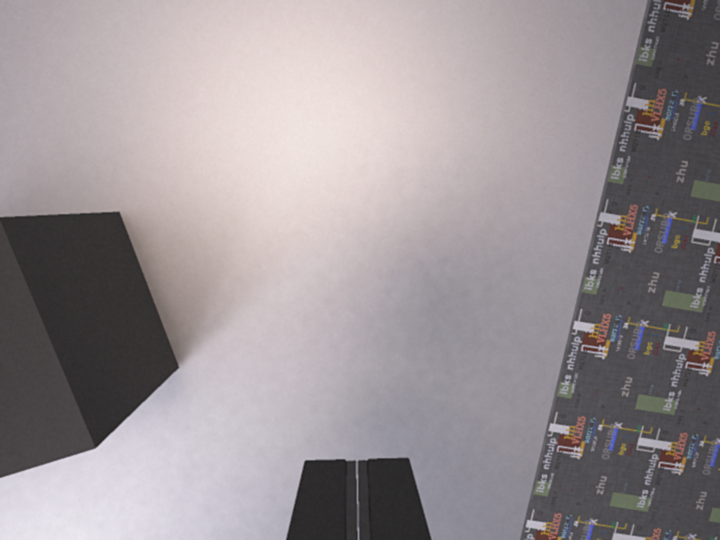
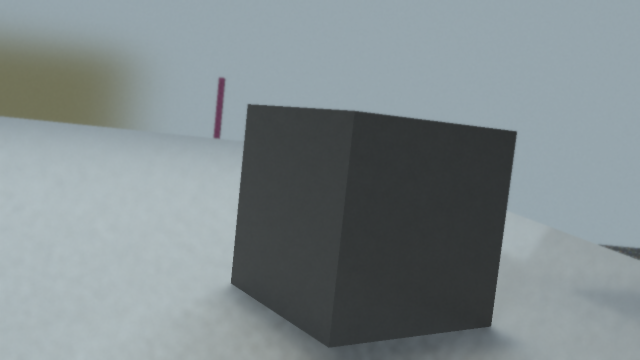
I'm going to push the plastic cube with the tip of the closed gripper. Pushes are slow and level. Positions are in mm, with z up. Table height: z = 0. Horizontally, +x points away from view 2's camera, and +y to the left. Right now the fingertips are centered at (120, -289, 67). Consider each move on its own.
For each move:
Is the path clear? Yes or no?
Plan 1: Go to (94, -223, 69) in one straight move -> Yes
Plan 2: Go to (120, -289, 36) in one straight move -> Yes
